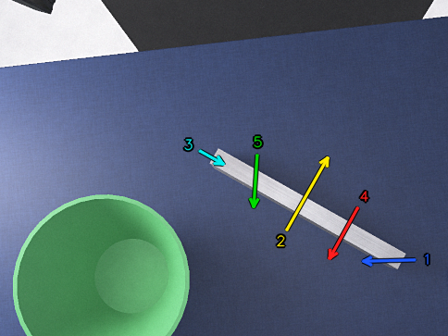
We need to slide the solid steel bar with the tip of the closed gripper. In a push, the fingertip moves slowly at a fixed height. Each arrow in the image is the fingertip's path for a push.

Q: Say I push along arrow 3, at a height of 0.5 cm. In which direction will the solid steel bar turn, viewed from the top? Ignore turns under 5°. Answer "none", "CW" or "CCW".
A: none
